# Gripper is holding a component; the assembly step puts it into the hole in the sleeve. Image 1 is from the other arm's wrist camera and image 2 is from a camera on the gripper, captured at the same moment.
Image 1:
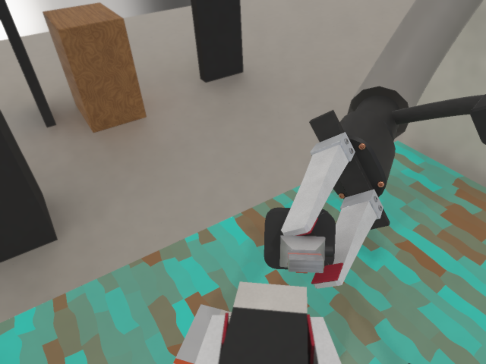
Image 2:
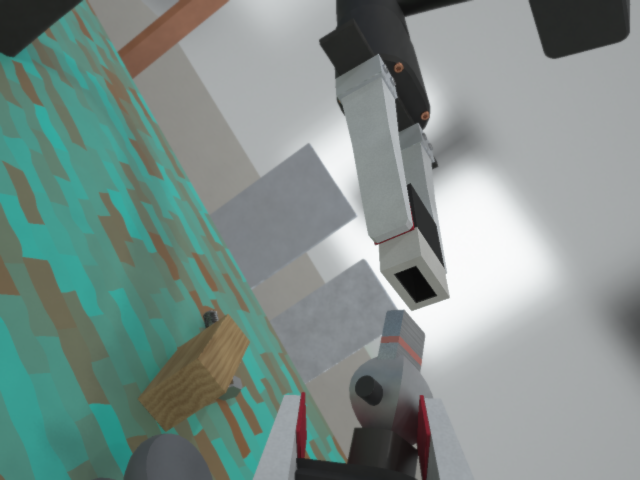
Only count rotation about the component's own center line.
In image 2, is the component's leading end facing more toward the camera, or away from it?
away

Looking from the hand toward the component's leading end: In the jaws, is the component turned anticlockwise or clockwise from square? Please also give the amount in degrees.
anticlockwise, 30.9°

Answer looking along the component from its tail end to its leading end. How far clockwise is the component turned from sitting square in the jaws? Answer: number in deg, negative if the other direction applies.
-30.9
